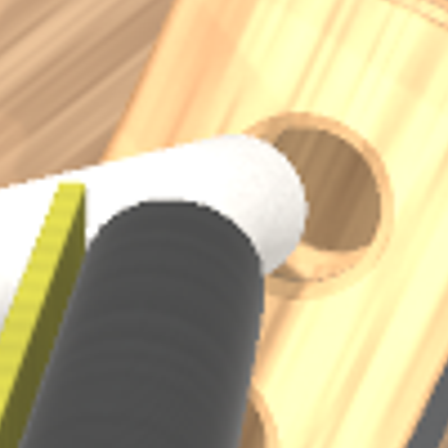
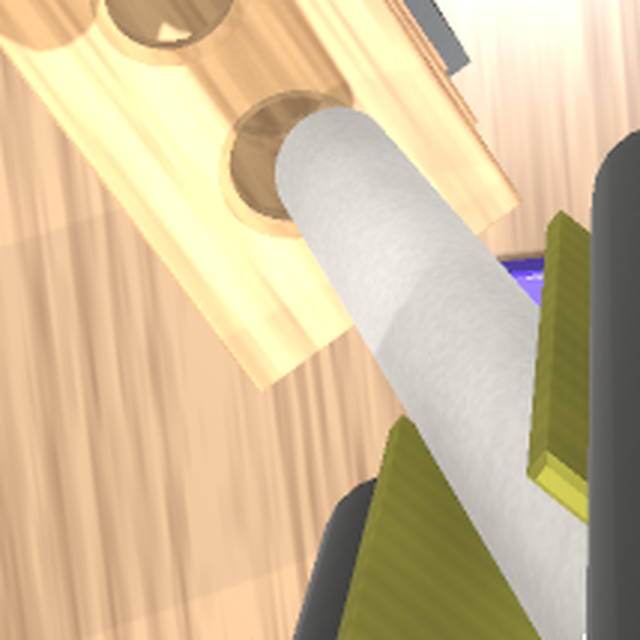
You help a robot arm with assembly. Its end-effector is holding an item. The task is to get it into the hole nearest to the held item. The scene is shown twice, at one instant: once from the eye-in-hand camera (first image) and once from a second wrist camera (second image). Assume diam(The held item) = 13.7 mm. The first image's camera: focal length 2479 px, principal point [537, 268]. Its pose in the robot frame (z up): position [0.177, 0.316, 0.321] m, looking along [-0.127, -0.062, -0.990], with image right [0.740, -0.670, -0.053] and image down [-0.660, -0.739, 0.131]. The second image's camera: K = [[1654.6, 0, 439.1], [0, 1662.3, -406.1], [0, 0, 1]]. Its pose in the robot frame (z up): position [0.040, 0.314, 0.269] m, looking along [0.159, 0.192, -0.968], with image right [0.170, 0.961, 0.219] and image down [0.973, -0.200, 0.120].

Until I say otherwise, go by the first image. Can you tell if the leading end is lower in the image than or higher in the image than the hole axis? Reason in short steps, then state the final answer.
Leading end at [239, 206], hole at [300, 207]
Gap along the axis ≈ 8.1 mm
Pushed straight in, it lands at [253, 197]
Its miss has a component of 9.3 px up in the image
Scale that way ≈ 10.24 px/mm
Offset = 9.3 / 10.24 = 0.9 mm
So: Higher
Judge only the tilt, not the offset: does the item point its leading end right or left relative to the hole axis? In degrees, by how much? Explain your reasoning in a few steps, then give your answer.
Leading end at [239, 206]
50 mm back along its center line: [23, 278]
If it were straight, that would be at [122, 278]
The difference has a component of 100.9 px left
At about 13.33 px/mm, that's 100.9 / 13.33 = 7.6 mm
Its back end leans asin(7.6 / 50) = 9° that way, so its leading end points right
So: Right, 9 deg
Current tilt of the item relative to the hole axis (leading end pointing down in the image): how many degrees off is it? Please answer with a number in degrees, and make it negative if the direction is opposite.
0
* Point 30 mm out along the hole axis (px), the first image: [248, 244]
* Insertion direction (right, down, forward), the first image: [0.05, -0.13, 0.99]
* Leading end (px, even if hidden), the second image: [332, 165]
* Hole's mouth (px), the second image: [295, 164]
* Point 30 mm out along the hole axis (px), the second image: [335, 299]
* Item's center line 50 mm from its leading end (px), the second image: [467, 351]
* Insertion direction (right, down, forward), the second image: [-0.22, -0.12, 0.97]
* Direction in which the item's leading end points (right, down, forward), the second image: [-0.29, 0.01, 0.96]
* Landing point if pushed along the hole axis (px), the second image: [321, 134]
